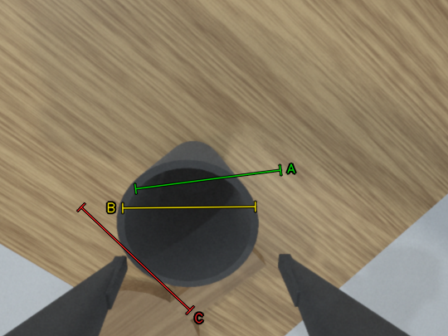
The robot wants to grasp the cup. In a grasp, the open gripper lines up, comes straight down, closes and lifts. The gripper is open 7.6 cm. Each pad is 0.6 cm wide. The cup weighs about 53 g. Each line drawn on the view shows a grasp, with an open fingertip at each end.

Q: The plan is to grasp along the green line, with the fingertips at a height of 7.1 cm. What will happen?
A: A finger hits the cup on the way in.
